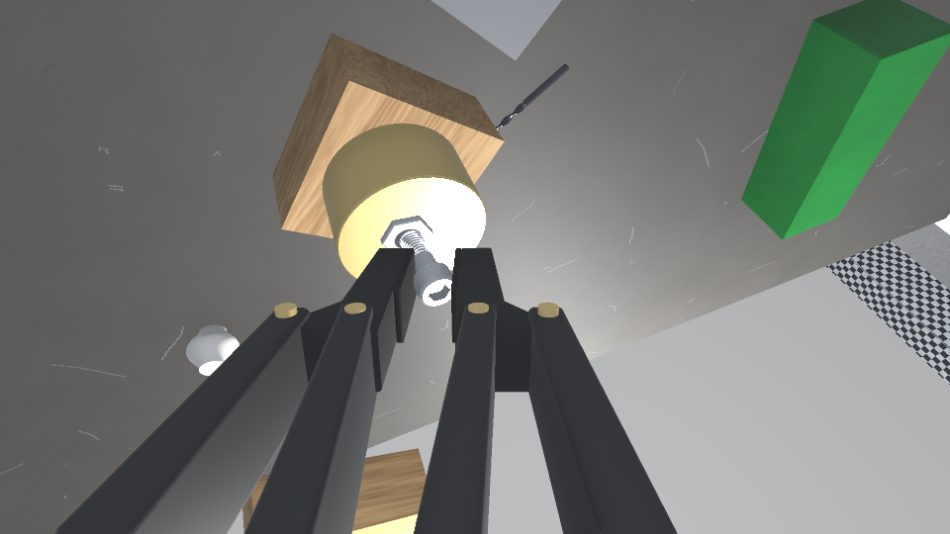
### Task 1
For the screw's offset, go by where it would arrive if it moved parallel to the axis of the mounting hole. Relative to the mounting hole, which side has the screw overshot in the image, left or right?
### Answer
Right

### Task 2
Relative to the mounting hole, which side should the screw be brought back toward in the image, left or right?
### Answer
Left

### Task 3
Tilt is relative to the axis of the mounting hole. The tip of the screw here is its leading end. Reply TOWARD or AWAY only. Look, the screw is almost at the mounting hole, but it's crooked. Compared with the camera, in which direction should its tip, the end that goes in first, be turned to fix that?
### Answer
TOWARD

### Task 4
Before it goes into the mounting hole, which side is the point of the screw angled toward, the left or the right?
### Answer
It's angled toward the left.

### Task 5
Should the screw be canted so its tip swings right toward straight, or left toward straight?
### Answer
Right

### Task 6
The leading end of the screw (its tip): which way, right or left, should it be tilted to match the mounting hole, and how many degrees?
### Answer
Right, 5°
